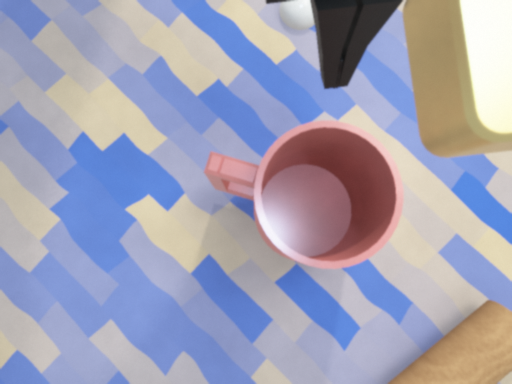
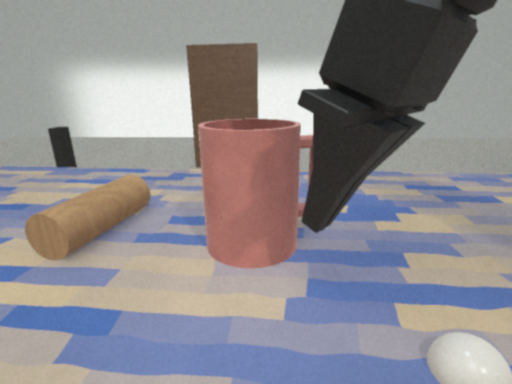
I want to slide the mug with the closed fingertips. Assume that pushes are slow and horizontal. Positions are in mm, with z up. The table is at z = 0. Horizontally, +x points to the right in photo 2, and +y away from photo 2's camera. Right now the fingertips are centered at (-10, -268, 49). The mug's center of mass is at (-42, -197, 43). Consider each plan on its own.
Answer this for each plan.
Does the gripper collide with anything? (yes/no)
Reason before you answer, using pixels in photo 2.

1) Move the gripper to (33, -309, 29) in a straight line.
Path of the gripper's tip: (315, 224) to (425, 300)
Height above the table: 49 mm to 29 mm
Nothing is in the way.
Answer: no

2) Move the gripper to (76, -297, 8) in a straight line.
Path of the gripper's tip: (315, 224) to (489, 319)
Height above the table: 49 mm to 8 mm
Nothing is in the way.
Answer: no

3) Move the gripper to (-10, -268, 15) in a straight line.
Path of the gripper's tip: (315, 224) to (312, 276)
Height above the table: 49 mm to 15 mm
Nothing is in the way.
Answer: no
